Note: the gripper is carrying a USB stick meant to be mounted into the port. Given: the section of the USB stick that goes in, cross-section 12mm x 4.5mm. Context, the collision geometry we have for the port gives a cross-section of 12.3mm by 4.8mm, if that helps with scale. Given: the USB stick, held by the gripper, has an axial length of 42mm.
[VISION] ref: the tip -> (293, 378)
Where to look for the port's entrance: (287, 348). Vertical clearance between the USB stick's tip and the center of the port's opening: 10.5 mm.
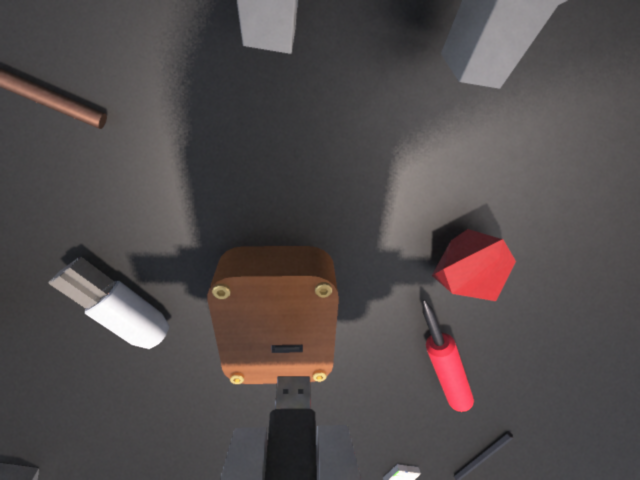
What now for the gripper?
Tilt the USB stick's tail end 8 deg nearer to the camera, pivoting on its tip. Move the USB stick 2.7 mm to the left and 3.6 mm nearer to the camera. Then slide it straight in.
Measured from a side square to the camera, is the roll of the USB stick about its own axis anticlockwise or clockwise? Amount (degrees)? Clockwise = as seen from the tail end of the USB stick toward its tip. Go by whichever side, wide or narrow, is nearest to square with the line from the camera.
0 deg
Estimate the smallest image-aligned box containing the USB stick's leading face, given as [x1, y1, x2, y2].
[277, 375, 310, 381]
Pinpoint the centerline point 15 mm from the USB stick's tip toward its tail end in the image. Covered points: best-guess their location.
(292, 422)
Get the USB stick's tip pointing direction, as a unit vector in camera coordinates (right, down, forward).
[-0.03, -0.66, 0.75]
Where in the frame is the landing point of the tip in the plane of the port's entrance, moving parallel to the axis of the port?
(294, 354)
